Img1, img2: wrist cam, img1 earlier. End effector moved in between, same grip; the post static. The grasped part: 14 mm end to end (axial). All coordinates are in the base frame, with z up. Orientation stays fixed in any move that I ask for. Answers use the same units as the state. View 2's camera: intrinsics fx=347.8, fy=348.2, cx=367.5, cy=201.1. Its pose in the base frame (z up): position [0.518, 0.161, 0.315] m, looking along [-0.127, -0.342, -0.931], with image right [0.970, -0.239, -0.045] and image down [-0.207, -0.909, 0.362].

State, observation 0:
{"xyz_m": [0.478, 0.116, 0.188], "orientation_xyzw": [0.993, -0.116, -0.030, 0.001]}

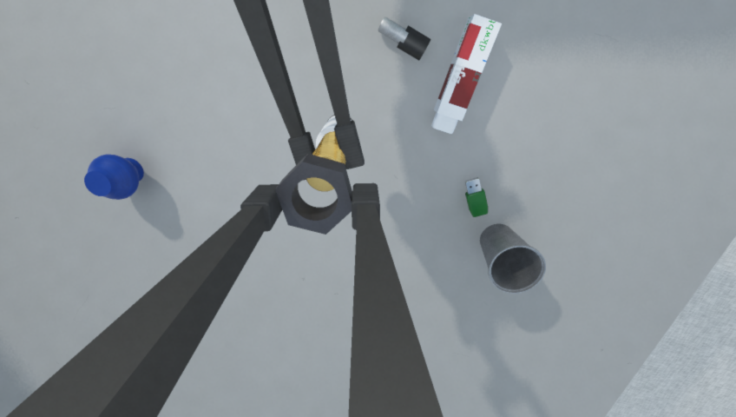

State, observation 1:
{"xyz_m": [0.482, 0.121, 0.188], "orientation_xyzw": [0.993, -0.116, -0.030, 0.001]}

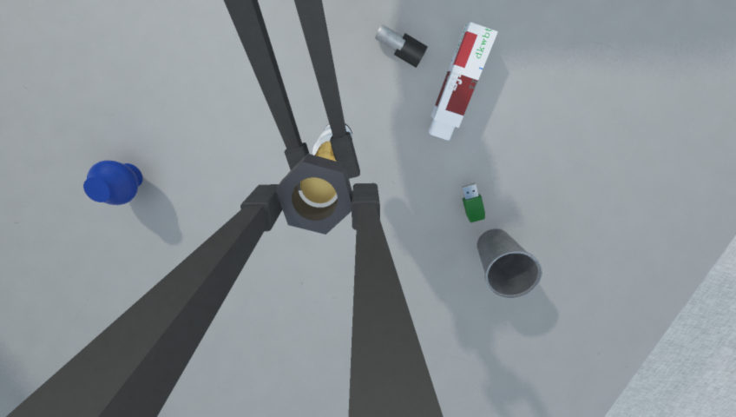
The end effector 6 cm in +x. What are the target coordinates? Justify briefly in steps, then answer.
Now at [0.482, 0.121, 0.188]
Move by [0.060, 0.000, 0.000]
x: 0.482 + 0.060 = 0.542
y: 0.121 + 0.000 = 0.121
z: 0.188 + 0.000 = 0.188
Final answer: [0.542, 0.121, 0.188]
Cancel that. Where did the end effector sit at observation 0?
[0.478, 0.116, 0.188]
